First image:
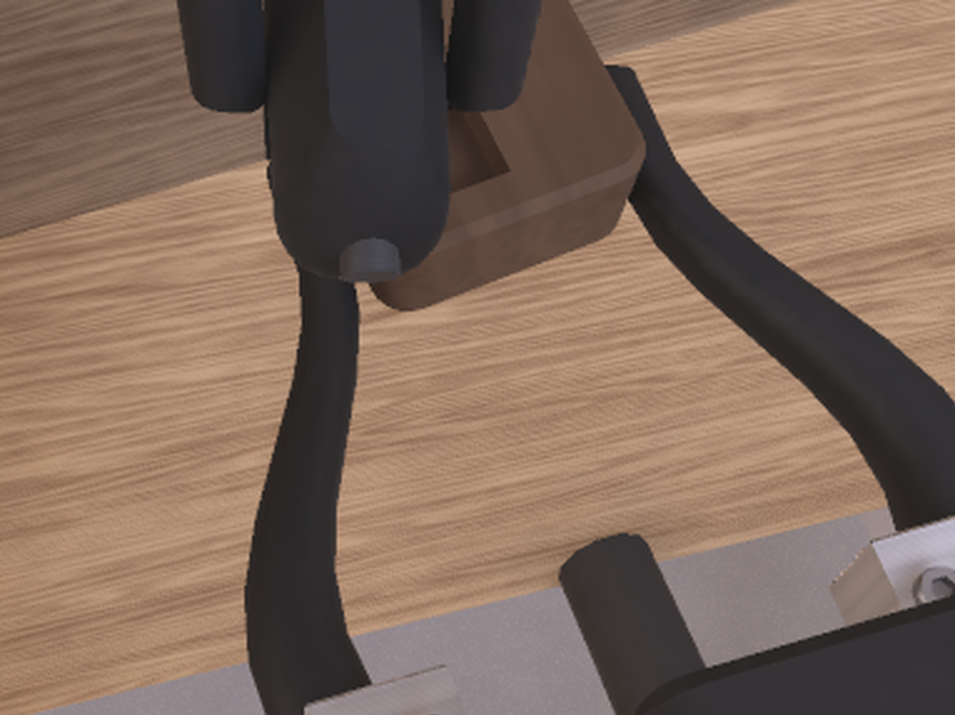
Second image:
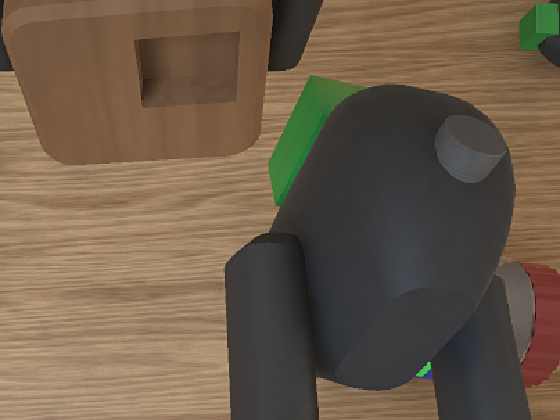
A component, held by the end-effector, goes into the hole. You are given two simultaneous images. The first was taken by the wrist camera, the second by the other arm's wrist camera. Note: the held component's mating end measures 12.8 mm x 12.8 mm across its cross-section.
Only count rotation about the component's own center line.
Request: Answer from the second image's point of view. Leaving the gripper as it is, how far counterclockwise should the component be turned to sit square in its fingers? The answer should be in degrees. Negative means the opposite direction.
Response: -2

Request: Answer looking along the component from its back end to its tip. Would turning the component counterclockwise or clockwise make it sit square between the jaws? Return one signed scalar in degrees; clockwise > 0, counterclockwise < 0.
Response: +2
